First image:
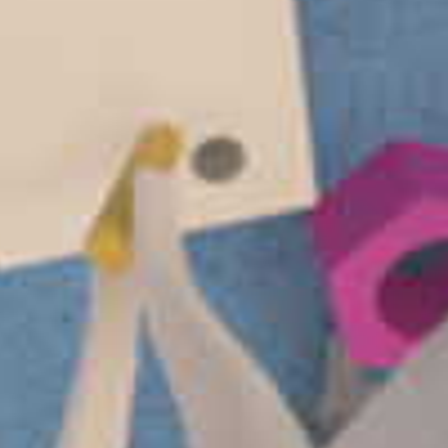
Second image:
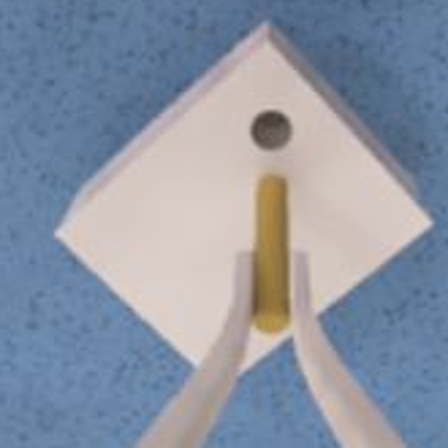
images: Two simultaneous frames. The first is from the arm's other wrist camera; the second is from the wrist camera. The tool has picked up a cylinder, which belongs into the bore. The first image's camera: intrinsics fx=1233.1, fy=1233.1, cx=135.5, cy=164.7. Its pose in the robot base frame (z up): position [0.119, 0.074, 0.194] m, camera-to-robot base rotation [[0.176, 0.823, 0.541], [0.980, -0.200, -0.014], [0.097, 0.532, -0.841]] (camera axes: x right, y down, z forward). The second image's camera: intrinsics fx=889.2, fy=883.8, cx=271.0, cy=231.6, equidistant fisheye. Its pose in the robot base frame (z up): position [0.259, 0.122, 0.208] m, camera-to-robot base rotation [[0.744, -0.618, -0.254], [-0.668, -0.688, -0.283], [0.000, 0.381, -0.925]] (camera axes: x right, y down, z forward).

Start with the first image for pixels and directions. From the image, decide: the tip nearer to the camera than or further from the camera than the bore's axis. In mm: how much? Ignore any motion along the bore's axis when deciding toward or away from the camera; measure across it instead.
7.6 mm nearer
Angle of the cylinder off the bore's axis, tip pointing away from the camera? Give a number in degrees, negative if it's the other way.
14
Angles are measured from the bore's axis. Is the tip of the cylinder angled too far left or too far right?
Too far right
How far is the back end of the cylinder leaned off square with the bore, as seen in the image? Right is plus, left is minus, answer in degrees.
-13°
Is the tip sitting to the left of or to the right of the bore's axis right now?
left
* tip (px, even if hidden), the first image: x=162, y=140
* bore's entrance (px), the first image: x=218, y=160
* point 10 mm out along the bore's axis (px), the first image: x=228, y=195
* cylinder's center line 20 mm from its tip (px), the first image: x=137, y=191
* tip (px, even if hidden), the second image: x=272, y=183
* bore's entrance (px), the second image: x=271, y=130
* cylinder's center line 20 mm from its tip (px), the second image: x=271, y=248
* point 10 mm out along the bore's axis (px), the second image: x=271, y=144
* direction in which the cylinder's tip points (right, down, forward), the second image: [0.00, -0.67, 0.75]
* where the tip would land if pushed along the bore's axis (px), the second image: x=272, y=179
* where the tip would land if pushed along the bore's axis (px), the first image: x=160, y=133
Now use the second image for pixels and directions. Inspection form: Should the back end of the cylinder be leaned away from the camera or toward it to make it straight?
The back end should be leaned 19° toward the camera.
